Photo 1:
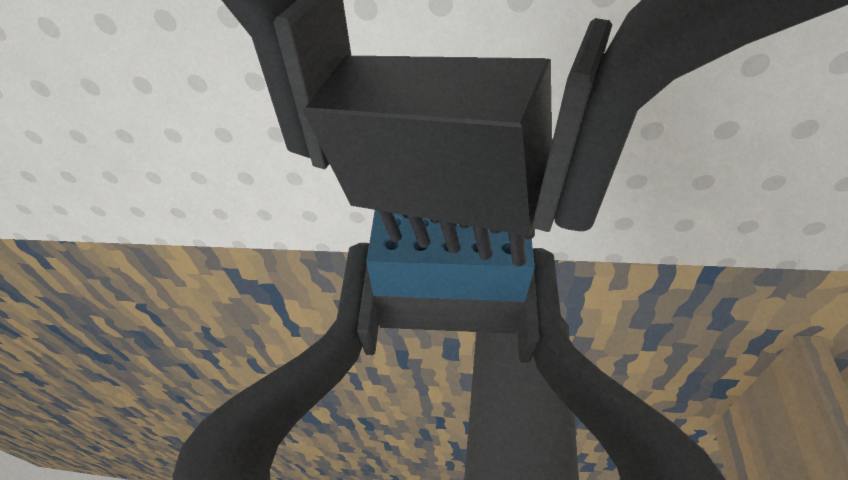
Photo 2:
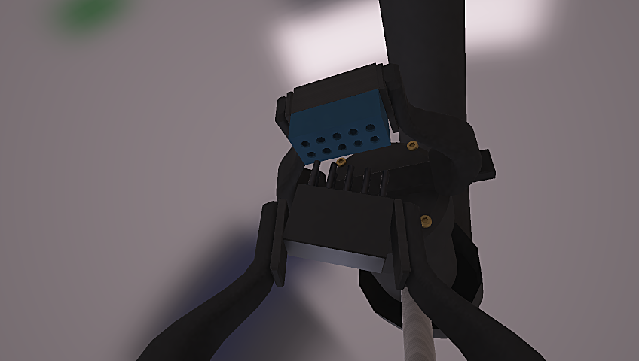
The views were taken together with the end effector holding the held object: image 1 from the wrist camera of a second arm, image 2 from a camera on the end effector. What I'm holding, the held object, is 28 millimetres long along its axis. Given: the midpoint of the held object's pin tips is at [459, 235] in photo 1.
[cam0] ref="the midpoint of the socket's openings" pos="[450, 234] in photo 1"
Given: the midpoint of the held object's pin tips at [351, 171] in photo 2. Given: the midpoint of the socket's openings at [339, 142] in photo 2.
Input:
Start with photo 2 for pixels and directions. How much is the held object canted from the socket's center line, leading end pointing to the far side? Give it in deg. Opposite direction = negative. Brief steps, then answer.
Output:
If it were straight, the held object would be seen about 51° from end-on
It's seen about 55° from end-on
Its tail end leans 55 - 51 = 4° to the far side, so its leading end points to the near side
So: -4

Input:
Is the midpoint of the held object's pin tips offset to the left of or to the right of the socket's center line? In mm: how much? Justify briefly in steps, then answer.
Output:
Leading end at [351, 171], socket at [339, 142]
Gap along the axis ≈ 7.2 mm
Pushed straight in, it lands at [350, 153]
Its miss has a component of 10.8 px right
Scale that way ≈ 3.28 px/mm
Offset = 10.8 / 3.28 = 3.3 mm
So: 3.3 mm right

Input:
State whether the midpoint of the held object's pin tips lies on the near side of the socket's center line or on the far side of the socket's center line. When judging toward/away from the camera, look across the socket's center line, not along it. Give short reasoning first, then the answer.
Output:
Photo 2: leading end at [351, 171], socket at [339, 142]
Photo 1: leading end at [459, 235], socket at [450, 234]
Let g be the gap along the axis, d the offset away from photo 2's camera, and s the offset to the right in photo 2
s ≈ 3.3 mm
In photo 2 it looks 8.9 mm out along the axis: 0.73 g + 0.69 d - 0.01 s = 8.9
In photo 1 it looks -0.2 mm out along the axis: 0.63 g - 0.74 d - 0.24 s = -0.2
Solving: g = 7.2 mm, d = 5.3 mm
So: far side

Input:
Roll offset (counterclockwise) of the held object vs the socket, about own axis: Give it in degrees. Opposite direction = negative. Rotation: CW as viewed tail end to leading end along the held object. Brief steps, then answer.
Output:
Across its leading end, its midline runs from [314, 166] to [388, 177]
Matched to the socket, that would run from [317, 173] to [387, 170]
So it's rolled about 19° clockwise
So: -19

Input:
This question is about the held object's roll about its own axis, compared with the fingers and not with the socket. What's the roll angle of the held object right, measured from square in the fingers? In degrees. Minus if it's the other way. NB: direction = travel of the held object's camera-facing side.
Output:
0

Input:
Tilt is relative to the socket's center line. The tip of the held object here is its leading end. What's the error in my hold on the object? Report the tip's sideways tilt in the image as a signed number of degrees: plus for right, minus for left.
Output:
11°

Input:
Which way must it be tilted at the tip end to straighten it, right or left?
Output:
left

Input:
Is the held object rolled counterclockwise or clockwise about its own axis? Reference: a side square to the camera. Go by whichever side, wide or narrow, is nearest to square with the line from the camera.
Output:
counterclockwise
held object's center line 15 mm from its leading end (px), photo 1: [441, 165]
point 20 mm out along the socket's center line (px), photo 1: [453, 145]
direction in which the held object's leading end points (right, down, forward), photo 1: [0.23, 0.60, 0.77]
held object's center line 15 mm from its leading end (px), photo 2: [341, 215]
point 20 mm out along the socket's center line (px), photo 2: [339, 196]
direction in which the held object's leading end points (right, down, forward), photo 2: [0.22, -0.83, 0.51]
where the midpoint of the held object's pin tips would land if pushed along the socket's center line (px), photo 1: [458, 262]

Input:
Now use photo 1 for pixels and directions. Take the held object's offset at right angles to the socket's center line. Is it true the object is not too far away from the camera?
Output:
Yes

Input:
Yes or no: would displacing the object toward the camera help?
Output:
No
